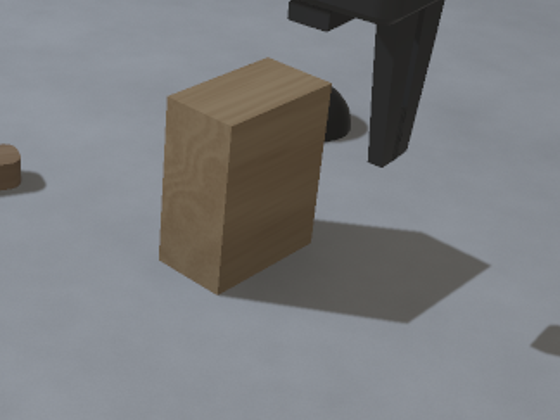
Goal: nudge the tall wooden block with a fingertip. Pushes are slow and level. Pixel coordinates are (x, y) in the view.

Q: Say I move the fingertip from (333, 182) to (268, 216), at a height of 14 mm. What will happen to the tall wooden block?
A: It slides, and turns clockwise by about 10° (seen from above).
